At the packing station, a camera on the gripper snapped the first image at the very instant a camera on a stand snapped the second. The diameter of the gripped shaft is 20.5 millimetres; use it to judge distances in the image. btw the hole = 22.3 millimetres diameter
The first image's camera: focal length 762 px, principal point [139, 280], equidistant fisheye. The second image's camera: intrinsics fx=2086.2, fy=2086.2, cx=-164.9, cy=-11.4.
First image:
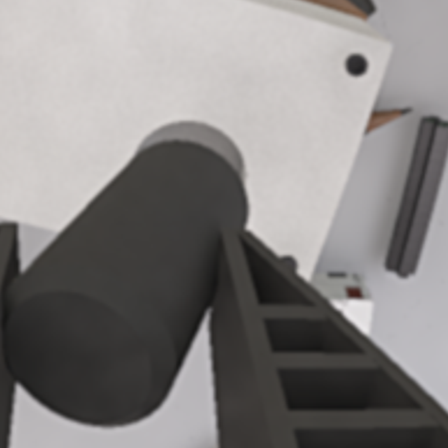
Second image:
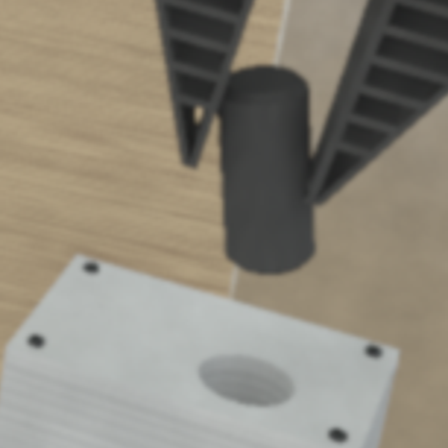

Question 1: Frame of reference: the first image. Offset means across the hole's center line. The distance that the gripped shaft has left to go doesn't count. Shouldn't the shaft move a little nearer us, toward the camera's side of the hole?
No

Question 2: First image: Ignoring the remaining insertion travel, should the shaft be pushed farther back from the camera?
Yes.

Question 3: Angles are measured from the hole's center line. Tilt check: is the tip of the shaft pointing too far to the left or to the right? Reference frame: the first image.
right

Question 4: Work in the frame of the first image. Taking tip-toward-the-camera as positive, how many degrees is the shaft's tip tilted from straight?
1.6 degrees

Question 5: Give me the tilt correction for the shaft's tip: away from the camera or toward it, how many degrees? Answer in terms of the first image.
Away from the camera, 1.6°
